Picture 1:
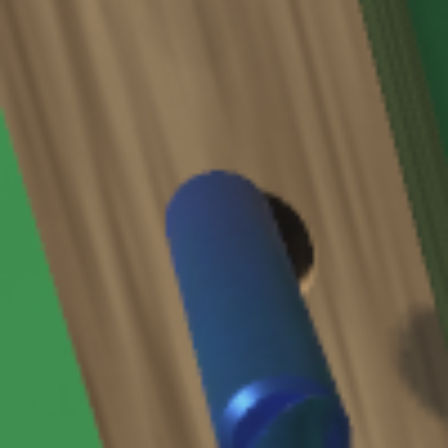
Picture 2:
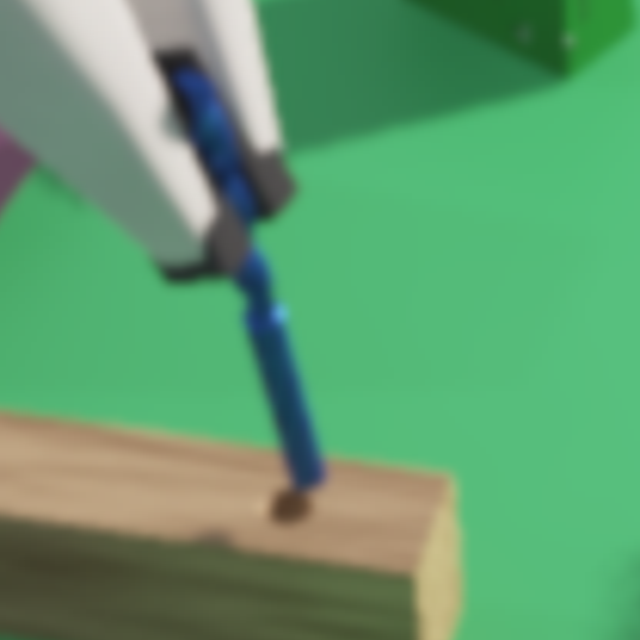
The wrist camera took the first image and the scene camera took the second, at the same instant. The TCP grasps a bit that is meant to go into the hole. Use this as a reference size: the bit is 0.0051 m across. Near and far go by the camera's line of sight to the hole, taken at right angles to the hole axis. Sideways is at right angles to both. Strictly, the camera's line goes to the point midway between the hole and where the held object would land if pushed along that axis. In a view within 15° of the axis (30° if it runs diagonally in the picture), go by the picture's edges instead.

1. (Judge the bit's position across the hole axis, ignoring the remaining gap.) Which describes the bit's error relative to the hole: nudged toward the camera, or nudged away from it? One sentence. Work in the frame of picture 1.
It's nudged toward the camera.
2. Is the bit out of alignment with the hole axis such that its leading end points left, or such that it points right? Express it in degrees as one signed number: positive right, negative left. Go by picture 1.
-9.7
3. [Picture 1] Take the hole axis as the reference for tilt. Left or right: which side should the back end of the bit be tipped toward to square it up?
Left
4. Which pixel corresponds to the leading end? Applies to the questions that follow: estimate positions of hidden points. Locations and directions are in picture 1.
x=218, y=220
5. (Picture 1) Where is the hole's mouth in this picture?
x=248, y=254
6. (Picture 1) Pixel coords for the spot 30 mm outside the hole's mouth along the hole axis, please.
x=175, y=442
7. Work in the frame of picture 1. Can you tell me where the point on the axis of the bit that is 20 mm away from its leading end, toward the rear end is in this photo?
x=254, y=339
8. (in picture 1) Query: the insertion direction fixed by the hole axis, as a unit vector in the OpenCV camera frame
[0.00, -0.38, 0.92]
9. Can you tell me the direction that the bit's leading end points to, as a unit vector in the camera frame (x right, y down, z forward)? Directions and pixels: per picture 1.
[-0.18, -0.38, 0.91]
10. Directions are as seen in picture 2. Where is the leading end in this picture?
x=308, y=478
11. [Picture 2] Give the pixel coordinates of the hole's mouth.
x=288, y=506
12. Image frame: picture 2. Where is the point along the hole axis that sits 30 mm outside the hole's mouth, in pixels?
x=268, y=332
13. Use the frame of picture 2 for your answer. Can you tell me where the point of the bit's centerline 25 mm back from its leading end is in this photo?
x=274, y=357
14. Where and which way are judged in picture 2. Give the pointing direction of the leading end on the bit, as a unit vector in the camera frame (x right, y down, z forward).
[0.11, 0.59, 0.80]
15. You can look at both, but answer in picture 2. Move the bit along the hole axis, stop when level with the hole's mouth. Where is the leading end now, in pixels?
x=312, y=509
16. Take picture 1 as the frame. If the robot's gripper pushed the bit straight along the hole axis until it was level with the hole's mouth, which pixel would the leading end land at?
x=230, y=193
